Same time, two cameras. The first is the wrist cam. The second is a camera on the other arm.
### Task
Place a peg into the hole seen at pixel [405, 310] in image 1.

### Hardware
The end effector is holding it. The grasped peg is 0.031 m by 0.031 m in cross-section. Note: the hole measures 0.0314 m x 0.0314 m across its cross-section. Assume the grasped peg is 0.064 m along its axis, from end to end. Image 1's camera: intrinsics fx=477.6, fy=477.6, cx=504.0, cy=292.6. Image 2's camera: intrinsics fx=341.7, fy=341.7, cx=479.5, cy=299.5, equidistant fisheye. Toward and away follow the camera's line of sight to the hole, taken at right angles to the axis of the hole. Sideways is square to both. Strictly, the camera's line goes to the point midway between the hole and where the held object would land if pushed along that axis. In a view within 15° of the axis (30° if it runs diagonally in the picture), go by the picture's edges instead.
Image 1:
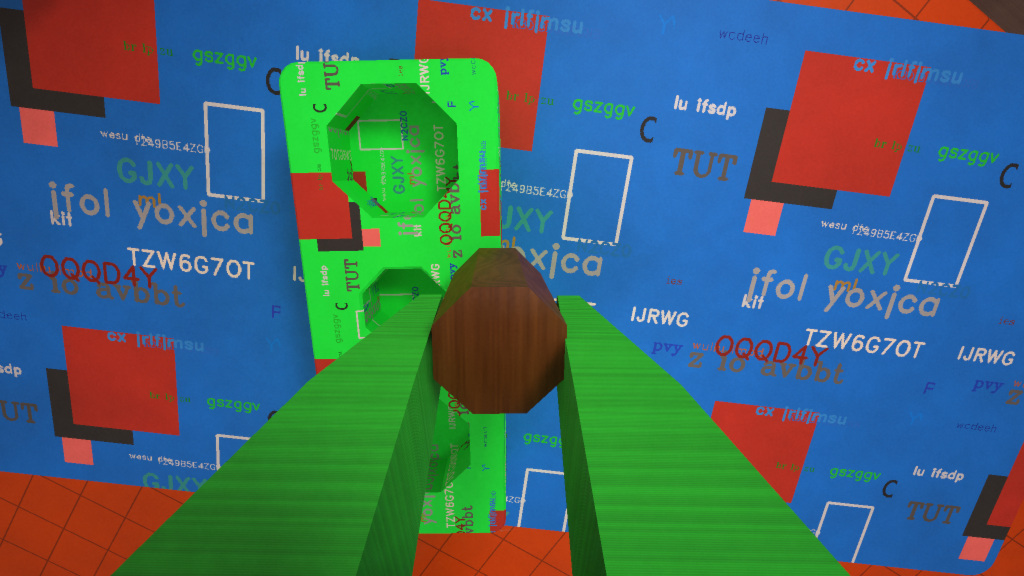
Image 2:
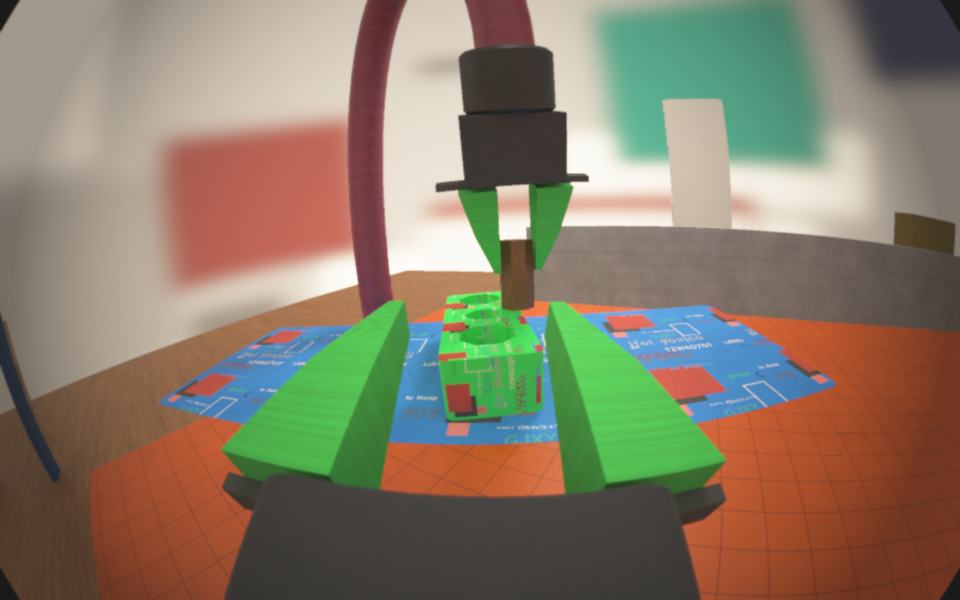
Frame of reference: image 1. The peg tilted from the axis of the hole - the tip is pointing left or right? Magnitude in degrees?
left, 1°

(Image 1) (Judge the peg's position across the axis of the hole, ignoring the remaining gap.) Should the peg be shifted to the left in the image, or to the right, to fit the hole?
It should be shifted to the left.

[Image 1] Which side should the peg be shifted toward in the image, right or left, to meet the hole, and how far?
Left, 28 mm

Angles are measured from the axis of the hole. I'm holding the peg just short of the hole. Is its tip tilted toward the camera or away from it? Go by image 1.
Away from the camera.

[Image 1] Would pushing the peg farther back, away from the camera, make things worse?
No

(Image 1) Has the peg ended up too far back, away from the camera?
No
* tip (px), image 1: (497, 290)
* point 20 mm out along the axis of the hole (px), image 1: (392, 328)
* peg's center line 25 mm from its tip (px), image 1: (498, 308)
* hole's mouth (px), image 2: (482, 313)
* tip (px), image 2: (517, 306)
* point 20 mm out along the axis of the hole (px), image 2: (481, 293)
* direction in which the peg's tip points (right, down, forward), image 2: [0.05, 0.97, 0.22]
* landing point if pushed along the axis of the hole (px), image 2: (517, 308)
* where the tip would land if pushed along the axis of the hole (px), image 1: (497, 289)

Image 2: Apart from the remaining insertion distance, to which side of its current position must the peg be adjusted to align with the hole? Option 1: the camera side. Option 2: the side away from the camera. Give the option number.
1

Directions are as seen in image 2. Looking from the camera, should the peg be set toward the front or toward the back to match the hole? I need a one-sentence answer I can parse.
It should be set toward the front.
